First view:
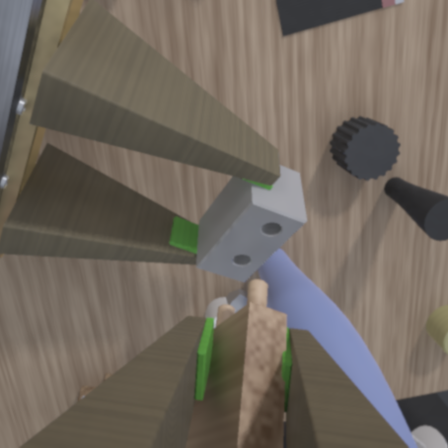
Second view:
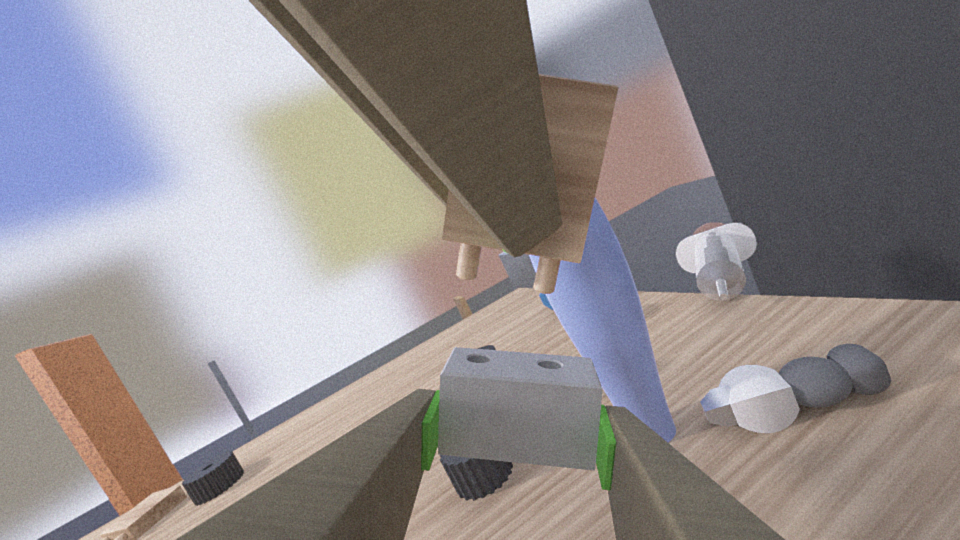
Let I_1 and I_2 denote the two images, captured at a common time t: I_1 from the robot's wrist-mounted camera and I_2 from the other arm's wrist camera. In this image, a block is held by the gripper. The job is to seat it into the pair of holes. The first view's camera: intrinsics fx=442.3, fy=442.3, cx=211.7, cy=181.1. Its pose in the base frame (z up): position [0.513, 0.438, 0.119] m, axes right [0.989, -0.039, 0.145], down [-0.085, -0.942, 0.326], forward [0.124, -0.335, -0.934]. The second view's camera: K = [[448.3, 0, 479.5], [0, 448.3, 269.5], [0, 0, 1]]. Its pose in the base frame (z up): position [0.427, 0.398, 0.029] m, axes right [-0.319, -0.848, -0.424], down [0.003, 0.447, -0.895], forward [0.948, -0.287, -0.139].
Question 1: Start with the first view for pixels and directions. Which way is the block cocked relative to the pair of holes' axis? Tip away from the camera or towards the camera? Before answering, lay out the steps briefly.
If it were straight, the block would be seen about 59° from end-on
It's seen about 64° from end-on
Its back end leans 64 - 59 = 5° away from the camera, so its tip points towards the camera
Final answer: Towards
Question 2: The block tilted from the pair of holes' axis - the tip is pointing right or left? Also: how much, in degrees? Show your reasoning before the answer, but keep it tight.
Tip at (241, 295)
30 mm back along its center line: (230, 403)
If it were straight, that would be at (243, 401)
The difference has a component of 13.0 px left
At about 3.92 px/mm, that's 13.0 / 3.92 = 3.3 mm
Its back end leans asin(3.3 / 30) = 6° that way, so its tip points right
Final answer: Right, 6°
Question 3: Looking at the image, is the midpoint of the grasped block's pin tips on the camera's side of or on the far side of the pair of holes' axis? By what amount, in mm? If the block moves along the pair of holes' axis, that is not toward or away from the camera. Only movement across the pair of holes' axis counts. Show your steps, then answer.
The first view: tip at (241, 295), pair of holes at (256, 245)
The second view: tip at (504, 284), pair of holes at (513, 360)
Let g be the gap along the axis, d the offset away from the first view's camera, and s the offset to the right in the first view
s ≈ -5.2 mm
In the first view it looks 14.7 mm out along the axis: 0.8 g + 0.6 d + 0.01 s = 14.7
In the second view it looks -3.5 mm across the axis (right is positive): 0.87 d - 0.5 s = -3.5
Solving: g = 23.7 mm, d = -7.0 mm
Final answer: Camera's side, 7.0 mm
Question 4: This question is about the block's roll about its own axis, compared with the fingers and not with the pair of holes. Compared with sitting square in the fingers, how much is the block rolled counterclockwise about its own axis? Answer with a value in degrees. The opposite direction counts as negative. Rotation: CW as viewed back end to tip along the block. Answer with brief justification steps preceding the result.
Across its tip, its midline runs from (233, 293) to (249, 298)
Square in the fingers, that would run from (232, 294) to (250, 296)
So it's rolled about 26° clockwise
Final answer: -26
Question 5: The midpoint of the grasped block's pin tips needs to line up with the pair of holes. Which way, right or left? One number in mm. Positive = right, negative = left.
5.2
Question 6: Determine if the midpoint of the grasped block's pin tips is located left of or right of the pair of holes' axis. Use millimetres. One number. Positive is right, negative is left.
-5.2
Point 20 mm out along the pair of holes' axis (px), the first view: (258, 296)
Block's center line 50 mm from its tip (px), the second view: (540, 80)
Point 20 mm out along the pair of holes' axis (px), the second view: (517, 292)
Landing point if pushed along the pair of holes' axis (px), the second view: (500, 370)
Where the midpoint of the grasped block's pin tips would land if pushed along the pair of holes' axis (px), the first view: (240, 233)
